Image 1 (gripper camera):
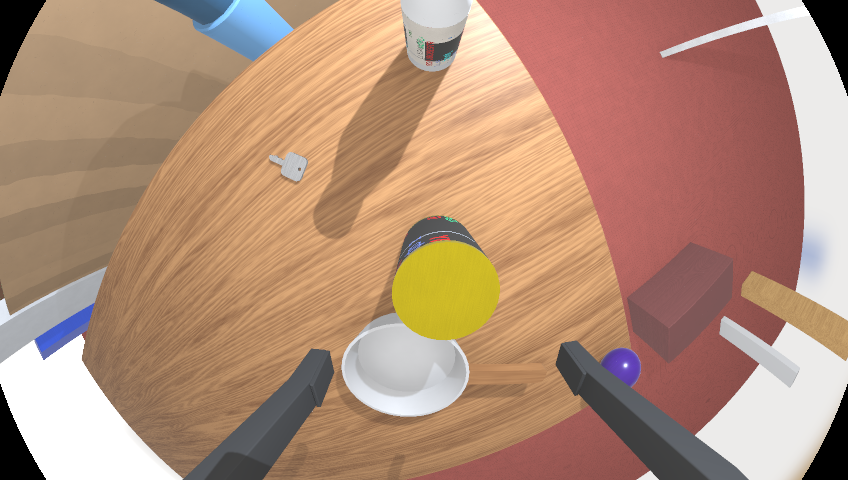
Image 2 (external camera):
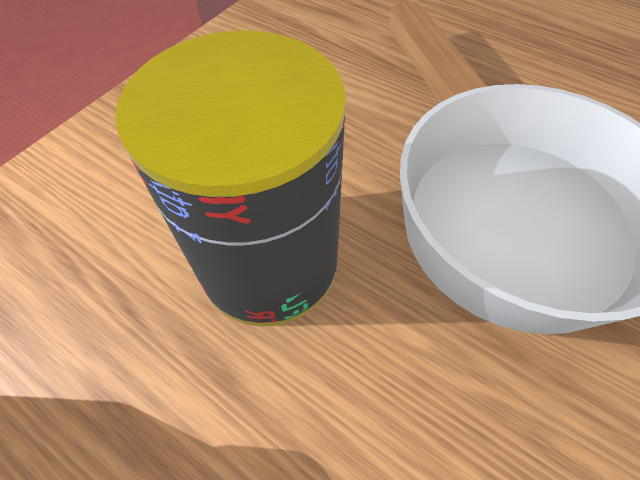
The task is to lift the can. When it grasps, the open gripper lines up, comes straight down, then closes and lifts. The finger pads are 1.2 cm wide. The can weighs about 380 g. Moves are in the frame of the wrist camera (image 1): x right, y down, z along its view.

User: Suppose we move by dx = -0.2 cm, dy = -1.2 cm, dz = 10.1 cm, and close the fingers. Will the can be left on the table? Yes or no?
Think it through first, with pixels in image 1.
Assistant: Open fingertips: (371, 291) and (498, 289)
Their height above the table: 8.9 cm
Way in: clear.
The fingers overlap it by 2.1 cm from their tips.
Width at the pads: 7.3 cm
Once gripped, the pads press on it about 5° from head-on.
Weight: about 380 g
Center of mass: (441, 267), 0.7 cm horizontally from the middle of where it's gripped
The pads can hold that.
Answer: No

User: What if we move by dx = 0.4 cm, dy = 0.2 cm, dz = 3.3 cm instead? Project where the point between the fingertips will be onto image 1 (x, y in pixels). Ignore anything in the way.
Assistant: (451, 340)

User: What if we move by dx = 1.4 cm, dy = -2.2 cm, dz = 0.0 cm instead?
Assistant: (485, 312)

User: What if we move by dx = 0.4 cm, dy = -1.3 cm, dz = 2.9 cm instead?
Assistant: (453, 316)

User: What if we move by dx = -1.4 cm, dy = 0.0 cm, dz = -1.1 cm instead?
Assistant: (412, 377)

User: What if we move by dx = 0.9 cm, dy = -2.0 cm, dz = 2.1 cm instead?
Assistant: (464, 305)

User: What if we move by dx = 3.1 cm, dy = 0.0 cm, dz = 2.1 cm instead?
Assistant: (507, 343)

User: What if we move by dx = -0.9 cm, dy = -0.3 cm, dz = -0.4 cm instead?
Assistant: (426, 361)

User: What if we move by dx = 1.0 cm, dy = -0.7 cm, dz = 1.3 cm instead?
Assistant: (469, 336)
